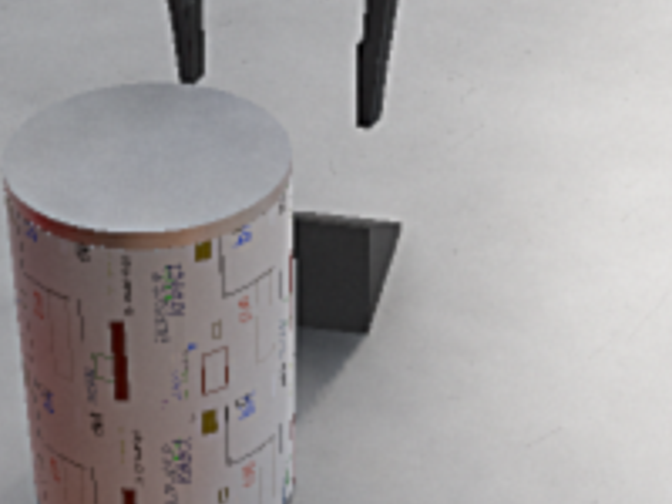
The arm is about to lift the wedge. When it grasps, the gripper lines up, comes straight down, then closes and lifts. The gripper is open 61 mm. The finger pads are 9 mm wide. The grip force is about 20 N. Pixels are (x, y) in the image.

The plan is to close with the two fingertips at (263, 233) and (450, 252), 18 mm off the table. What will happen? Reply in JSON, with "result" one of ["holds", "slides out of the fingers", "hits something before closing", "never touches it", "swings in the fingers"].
{"result": "holds"}
